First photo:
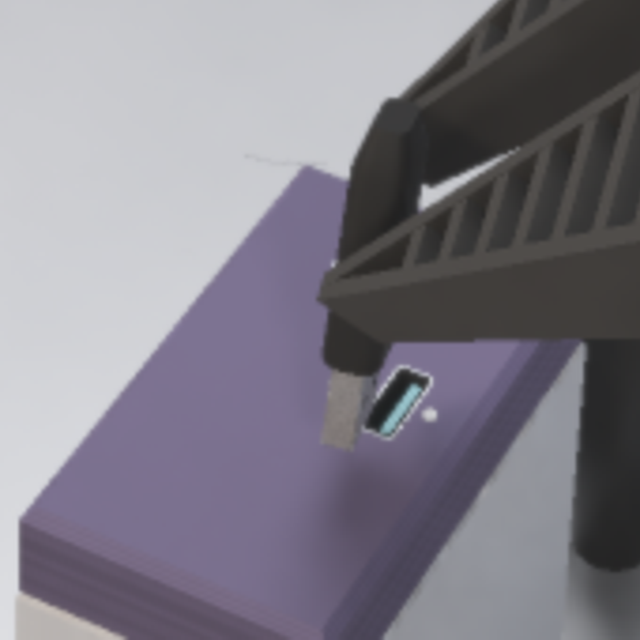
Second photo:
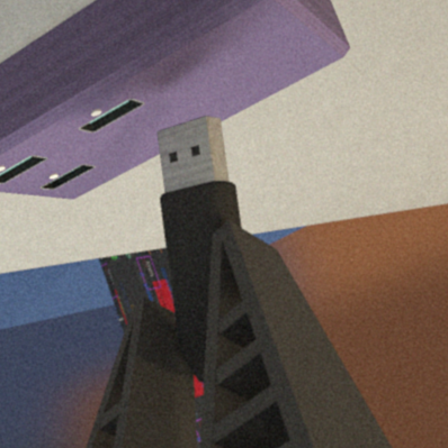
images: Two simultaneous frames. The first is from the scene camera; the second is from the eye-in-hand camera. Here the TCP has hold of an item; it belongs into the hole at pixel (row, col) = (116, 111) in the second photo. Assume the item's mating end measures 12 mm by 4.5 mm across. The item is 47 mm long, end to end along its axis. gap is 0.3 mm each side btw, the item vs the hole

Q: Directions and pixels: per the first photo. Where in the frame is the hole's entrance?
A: [395, 402]

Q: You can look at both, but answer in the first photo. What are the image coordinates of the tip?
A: [347, 424]

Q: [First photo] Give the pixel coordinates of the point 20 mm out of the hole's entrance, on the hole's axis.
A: [401, 295]

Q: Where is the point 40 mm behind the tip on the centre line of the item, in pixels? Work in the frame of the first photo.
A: [389, 162]

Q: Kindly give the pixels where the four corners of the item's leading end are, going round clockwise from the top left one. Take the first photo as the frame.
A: [343, 396], [375, 405], [352, 452], [319, 444]

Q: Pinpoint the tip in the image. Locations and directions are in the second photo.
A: [188, 124]

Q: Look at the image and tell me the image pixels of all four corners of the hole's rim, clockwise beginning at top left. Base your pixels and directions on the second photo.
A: [78, 128], [130, 98], [144, 103], [93, 132]

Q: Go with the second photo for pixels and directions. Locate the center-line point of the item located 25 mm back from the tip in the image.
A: [206, 258]

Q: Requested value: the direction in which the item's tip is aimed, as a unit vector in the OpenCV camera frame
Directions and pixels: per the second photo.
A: [-0.13, -0.99, 0.06]

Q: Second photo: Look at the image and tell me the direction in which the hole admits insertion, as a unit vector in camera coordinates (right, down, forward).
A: [-0.33, -0.93, 0.17]

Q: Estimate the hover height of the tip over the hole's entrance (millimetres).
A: 9 mm

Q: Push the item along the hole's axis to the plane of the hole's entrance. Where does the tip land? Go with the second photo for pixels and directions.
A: [172, 81]

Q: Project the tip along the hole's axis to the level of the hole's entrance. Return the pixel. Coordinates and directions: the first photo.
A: [345, 471]

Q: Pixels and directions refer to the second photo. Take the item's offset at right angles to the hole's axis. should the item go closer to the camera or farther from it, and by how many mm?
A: farther from the camera, 6 mm

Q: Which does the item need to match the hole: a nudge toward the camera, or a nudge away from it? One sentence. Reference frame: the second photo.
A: It needs a nudge away from the camera.

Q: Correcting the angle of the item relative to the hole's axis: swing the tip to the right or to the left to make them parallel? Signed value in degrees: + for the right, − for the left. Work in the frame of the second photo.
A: -12

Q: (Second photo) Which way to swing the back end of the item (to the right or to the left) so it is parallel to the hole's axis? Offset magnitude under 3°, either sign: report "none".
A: right

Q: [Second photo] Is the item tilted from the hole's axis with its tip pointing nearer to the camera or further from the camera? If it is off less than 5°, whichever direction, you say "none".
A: nearer

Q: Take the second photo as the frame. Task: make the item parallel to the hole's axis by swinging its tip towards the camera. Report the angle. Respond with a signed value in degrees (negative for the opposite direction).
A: -6

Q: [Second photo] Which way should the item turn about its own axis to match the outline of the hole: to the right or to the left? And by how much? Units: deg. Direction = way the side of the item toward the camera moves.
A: right, 12°

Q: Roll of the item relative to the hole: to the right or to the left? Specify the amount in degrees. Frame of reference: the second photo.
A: left, 12°

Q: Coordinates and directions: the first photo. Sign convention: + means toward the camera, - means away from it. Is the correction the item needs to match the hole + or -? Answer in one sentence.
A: The correction is -.

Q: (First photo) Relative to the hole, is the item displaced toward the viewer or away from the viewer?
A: Toward the viewer
